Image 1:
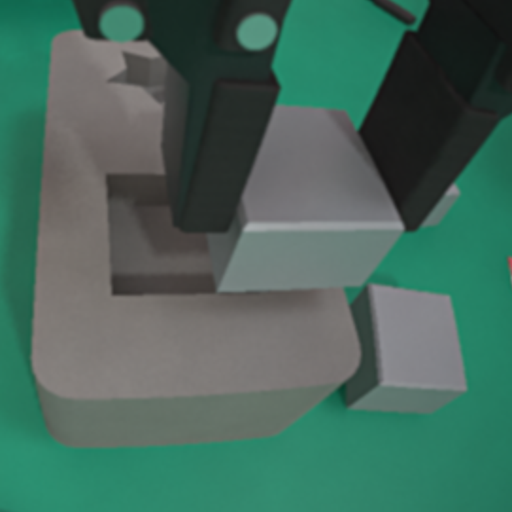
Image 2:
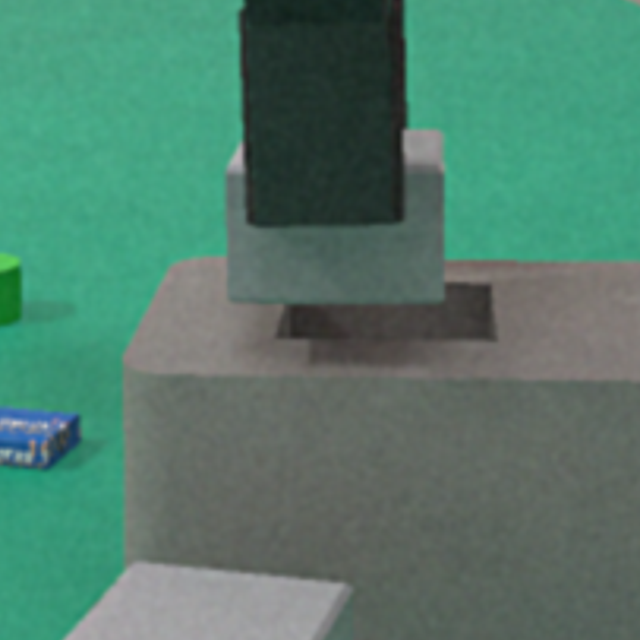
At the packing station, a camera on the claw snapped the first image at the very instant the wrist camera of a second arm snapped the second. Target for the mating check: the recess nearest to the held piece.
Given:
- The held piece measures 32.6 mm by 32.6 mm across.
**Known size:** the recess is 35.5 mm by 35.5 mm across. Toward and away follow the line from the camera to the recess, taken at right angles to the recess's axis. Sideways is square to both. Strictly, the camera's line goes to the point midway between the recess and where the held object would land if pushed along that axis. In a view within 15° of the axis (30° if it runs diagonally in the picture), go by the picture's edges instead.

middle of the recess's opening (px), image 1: (183, 228)
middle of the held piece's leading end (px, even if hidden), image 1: (274, 227)
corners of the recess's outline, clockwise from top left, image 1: (105, 173), (239, 175), (270, 292), (111, 295)
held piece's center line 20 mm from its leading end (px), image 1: (304, 161)
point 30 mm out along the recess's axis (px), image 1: (208, 131)
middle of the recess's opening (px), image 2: (388, 309)
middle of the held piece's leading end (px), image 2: (340, 278)
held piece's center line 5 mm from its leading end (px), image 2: (340, 247)
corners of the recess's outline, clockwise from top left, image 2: (290, 280), (490, 283), (497, 341), (274, 338)
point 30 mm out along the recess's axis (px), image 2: (389, 132)
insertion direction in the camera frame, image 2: [-0.01, 0.99, 0.13]
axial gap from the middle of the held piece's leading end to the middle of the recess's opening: 10.0 mm
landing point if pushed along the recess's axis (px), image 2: (339, 339)
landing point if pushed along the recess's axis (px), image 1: (261, 253)

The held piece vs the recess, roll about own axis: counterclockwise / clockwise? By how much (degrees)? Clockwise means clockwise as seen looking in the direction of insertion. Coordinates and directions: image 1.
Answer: 0°

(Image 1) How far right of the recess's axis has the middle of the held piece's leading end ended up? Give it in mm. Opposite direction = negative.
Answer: +19.3

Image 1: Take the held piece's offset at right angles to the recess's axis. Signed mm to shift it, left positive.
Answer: 19.3 mm

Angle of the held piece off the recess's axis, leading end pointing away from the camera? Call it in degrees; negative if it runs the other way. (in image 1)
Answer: +1
